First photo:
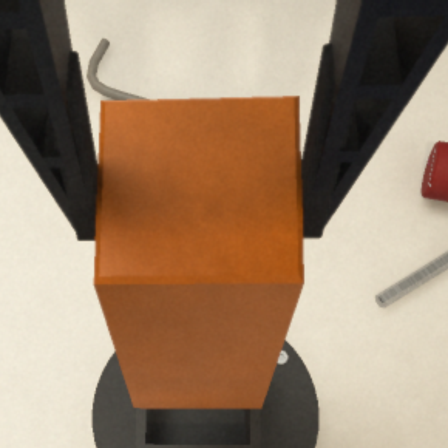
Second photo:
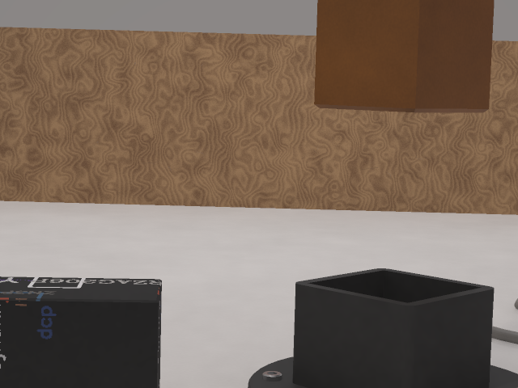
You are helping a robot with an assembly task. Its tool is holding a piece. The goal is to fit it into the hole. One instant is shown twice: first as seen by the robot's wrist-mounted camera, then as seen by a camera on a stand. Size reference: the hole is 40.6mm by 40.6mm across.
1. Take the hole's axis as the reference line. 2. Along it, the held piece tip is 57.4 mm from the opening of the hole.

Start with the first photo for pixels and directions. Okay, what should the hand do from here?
It's lined up and straight, so push it straight in.
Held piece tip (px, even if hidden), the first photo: [197, 348]
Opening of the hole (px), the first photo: [197, 394]
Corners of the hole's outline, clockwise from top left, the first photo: [147, 345], [249, 344], [250, 445], [145, 444]
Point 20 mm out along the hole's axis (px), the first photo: [197, 380]
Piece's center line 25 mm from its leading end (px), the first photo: [197, 322]
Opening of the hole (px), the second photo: [394, 285]
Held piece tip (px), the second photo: [401, 110]
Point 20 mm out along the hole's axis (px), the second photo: [397, 225]
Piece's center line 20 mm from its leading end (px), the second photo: [404, 48]
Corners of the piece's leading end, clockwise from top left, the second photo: [319, 108], [390, 108], [483, 112], [414, 112]
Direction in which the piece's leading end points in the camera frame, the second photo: [-0.03, 0.99, 0.10]
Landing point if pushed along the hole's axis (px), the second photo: [394, 285]
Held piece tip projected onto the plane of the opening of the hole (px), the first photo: [197, 394]
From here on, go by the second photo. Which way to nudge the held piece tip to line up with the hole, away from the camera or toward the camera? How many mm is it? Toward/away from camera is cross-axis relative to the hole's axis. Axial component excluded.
0.1 mm toward
